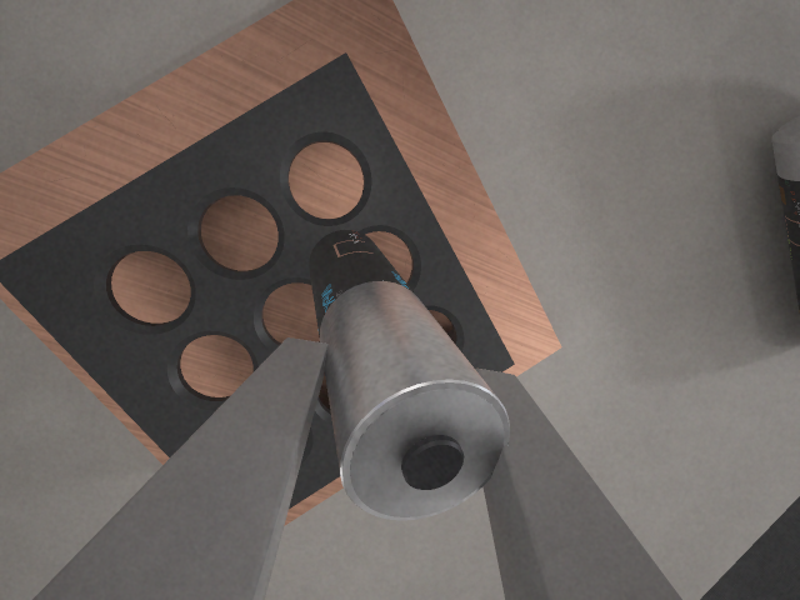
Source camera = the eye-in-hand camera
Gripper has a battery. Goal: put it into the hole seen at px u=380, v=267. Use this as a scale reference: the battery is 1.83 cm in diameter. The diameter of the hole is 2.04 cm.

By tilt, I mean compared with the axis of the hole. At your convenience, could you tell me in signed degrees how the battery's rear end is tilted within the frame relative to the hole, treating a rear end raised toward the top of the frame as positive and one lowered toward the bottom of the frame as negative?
-10°
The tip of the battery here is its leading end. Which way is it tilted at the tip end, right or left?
left
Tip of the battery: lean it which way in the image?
Right
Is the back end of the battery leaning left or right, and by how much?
Right, 5°
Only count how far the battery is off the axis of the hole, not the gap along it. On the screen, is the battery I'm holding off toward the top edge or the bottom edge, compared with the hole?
top
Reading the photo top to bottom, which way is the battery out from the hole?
Toward the top
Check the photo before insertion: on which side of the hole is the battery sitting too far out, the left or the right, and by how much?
The left, 10.3 mm
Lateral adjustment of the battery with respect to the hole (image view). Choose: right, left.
Right
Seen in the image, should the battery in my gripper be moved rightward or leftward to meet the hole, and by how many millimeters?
Rightward, 10.3 mm
